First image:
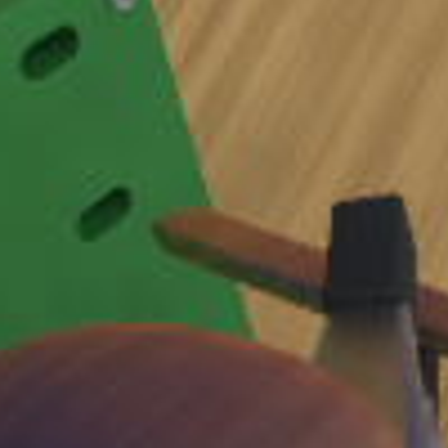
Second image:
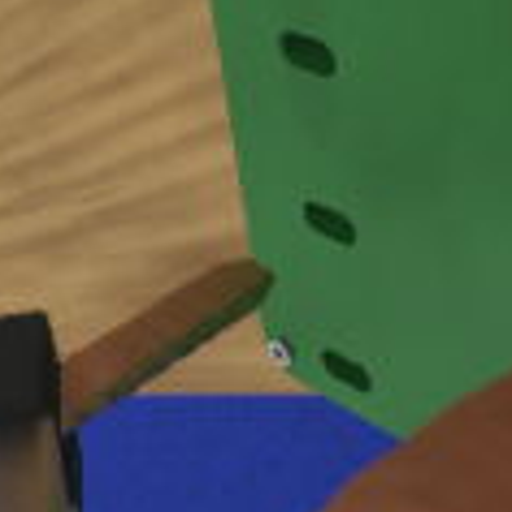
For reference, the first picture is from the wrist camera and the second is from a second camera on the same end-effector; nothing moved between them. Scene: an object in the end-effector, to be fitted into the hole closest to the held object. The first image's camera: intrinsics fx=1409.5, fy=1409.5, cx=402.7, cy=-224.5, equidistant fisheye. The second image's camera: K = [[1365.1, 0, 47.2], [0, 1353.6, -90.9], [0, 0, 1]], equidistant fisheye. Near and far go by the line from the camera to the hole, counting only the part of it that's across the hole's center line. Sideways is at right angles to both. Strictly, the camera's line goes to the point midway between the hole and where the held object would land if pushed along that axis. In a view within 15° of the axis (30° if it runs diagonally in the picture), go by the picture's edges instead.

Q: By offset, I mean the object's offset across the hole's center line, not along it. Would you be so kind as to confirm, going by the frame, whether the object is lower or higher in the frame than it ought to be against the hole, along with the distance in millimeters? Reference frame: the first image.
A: Higher, 1 mm

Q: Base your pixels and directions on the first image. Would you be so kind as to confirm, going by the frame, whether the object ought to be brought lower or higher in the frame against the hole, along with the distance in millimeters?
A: Lower, 1 mm

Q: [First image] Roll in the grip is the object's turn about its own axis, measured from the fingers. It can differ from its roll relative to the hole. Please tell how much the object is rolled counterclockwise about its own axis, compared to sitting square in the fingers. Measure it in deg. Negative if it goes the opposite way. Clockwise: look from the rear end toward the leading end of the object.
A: -7.7

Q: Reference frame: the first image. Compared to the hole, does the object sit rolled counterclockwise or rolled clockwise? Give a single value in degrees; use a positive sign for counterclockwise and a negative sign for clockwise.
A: -7.7

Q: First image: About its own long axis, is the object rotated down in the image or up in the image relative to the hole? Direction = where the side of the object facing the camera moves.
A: up

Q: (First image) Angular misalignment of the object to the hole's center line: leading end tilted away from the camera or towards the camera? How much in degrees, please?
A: 3.5° away

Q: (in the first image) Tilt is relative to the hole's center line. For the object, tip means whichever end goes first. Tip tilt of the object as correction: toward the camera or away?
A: As correction, the tip should be tilted 3.5° toward the camera.

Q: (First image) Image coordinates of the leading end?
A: (167, 222)

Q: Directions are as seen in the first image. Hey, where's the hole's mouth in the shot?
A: (104, 214)

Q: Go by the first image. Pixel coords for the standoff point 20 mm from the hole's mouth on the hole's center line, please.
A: (218, 250)

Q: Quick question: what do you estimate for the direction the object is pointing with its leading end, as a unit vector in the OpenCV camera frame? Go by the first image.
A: [-0.76, -0.03, 0.65]

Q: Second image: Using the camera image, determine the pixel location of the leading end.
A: (259, 270)

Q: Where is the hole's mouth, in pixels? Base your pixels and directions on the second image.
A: (329, 223)

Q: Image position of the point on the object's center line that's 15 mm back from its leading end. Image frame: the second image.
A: (169, 330)

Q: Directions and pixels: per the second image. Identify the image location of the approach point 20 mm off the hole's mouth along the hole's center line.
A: (205, 295)

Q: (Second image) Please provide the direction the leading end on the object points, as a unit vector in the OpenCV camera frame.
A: [0.78, -0.32, 0.54]

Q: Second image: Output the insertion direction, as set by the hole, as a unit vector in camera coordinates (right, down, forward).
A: [0.82, -0.31, 0.48]

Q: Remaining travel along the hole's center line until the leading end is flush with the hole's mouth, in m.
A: 0.011 m

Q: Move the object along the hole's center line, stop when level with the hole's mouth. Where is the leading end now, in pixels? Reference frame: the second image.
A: (327, 231)

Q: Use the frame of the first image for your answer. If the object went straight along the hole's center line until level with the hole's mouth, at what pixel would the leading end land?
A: (104, 203)
